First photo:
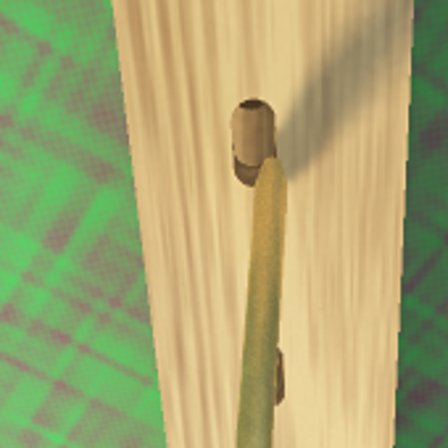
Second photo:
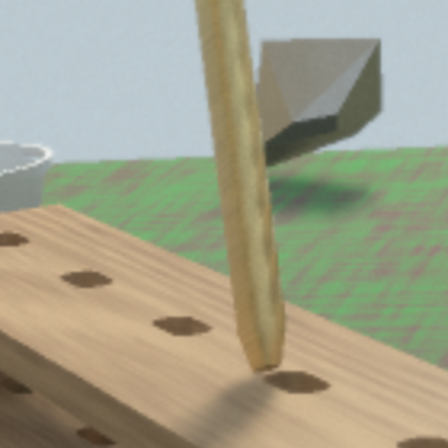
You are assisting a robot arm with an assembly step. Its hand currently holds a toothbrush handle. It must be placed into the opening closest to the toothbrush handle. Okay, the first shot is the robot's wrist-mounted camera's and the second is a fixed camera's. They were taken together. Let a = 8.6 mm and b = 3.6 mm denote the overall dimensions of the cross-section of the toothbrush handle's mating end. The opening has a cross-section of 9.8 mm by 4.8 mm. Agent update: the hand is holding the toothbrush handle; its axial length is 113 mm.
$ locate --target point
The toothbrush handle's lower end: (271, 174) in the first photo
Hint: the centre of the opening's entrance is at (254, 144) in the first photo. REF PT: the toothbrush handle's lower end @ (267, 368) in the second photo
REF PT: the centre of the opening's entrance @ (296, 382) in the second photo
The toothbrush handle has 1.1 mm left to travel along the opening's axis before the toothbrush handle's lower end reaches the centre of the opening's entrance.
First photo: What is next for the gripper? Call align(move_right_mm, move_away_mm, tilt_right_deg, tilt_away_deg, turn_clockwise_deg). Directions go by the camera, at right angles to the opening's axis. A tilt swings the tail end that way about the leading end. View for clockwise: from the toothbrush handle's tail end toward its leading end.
align(-1.6, -3.0, 6, -21, -6)
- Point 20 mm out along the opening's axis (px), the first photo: (260, 240)
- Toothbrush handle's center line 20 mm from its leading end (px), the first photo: (261, 328)
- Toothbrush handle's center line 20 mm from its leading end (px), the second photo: (241, 171)
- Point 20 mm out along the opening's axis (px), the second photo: (279, 182)
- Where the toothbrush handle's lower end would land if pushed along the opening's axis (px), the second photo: (268, 379)
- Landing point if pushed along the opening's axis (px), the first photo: (271, 169)

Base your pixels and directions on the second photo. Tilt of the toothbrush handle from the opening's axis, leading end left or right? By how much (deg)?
3 degrees right

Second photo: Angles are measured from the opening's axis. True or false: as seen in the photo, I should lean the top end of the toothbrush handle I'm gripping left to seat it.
False

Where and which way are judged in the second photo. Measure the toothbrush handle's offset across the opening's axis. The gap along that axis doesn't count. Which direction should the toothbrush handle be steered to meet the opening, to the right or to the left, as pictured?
It should be steered to the right.
